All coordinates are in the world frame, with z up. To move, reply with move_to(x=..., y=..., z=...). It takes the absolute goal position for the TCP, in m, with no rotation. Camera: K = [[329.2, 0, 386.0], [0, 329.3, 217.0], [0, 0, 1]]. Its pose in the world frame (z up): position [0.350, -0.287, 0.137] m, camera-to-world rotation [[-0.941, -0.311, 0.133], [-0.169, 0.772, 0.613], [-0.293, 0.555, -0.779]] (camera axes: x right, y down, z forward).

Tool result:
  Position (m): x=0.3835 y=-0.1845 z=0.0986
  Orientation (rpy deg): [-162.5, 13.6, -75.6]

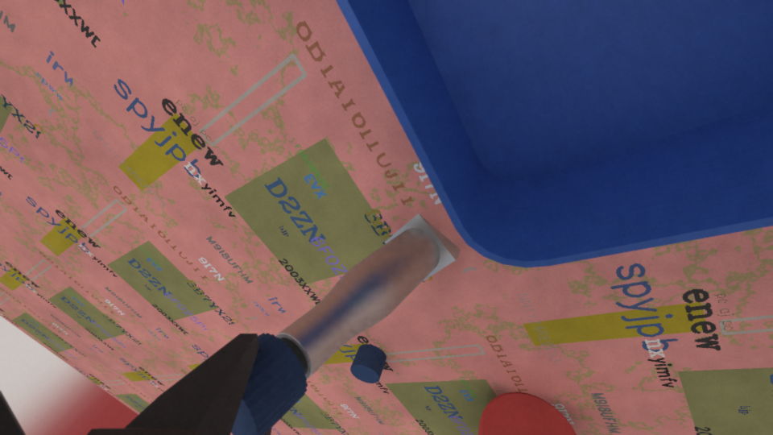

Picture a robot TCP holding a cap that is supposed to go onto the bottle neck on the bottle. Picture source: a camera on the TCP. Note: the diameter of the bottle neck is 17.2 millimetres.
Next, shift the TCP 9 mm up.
move_to(x=0.3835, y=-0.1845, z=0.1076)
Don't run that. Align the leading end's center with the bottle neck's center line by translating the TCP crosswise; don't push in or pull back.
move_to(x=0.3834, y=-0.1842, z=0.0987)
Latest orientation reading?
[-162.5, 13.6, -75.6]
